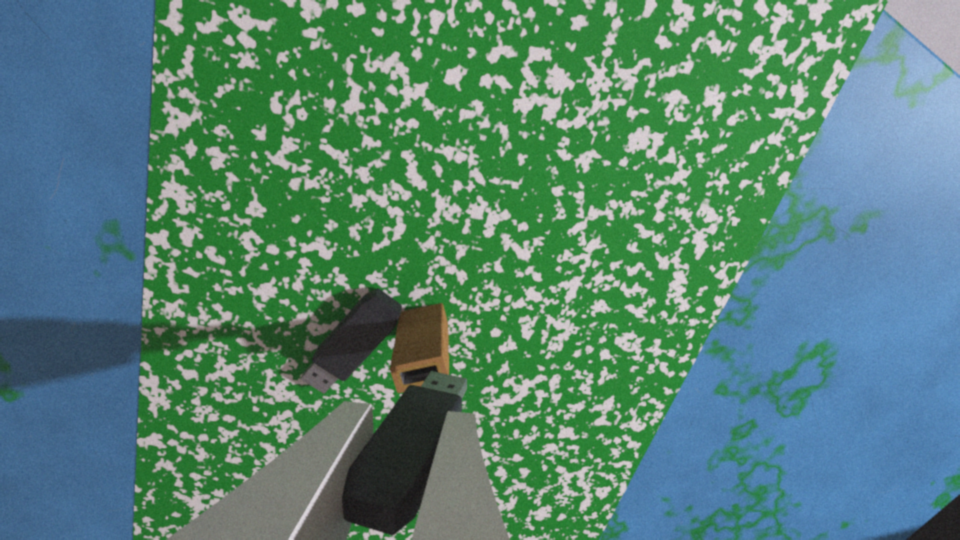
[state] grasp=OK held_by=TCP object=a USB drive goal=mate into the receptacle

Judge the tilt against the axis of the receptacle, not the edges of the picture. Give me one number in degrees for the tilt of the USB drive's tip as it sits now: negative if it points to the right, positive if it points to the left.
-20°
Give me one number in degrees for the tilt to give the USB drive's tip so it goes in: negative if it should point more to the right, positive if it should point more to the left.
+20°
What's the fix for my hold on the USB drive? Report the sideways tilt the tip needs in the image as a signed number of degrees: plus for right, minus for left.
-20°
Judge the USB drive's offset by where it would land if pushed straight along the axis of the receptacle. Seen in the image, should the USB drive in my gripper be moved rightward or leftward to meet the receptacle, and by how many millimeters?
Leftward, 9.5 mm
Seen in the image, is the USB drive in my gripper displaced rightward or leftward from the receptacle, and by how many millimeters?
Rightward, 9.5 mm
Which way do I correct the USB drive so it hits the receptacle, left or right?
left
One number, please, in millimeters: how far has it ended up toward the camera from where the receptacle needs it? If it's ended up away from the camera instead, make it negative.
+6.6 mm
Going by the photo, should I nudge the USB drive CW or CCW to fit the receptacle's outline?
Nudge it 14° CCW.
